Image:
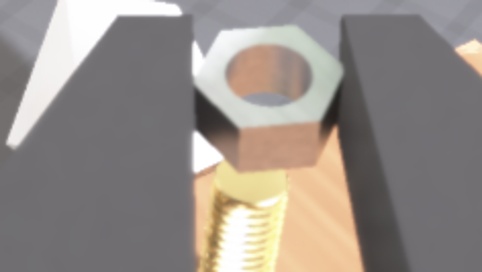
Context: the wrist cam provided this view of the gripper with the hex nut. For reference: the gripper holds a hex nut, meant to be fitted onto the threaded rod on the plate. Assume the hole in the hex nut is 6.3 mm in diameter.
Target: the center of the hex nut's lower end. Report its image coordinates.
[266, 123]
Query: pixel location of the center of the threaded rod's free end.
[251, 177]
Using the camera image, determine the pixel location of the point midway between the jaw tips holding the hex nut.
[265, 69]
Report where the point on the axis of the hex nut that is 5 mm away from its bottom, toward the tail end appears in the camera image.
[268, 75]
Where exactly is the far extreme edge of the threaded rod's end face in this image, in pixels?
[255, 151]
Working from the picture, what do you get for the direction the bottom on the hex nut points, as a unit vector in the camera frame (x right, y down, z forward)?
[0.00, 0.73, 0.69]
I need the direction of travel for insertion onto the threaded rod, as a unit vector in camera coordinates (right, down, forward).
[-0.09, 0.77, 0.63]
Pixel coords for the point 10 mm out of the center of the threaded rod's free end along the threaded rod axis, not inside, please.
[268, 79]
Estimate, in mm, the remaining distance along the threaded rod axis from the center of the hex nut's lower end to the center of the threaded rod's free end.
6.2 mm
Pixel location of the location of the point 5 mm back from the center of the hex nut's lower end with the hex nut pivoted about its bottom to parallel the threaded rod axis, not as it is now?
[275, 72]
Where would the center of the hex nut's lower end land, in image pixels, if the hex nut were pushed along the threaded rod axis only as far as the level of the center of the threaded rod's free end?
[256, 182]
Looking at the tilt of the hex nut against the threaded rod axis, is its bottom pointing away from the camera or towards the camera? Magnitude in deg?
Away, 5.1°
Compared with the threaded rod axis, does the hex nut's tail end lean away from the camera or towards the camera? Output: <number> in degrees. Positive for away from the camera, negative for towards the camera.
-5.1
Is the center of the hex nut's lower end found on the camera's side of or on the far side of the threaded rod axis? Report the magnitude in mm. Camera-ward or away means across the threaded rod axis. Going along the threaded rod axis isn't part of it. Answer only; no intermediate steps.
Camera's side, 0.5 mm
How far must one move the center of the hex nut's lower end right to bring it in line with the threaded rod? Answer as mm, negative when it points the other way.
-0.4
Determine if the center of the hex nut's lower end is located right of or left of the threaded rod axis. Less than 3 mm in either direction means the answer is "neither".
neither
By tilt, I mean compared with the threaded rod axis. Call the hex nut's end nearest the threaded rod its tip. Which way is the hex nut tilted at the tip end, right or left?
Right
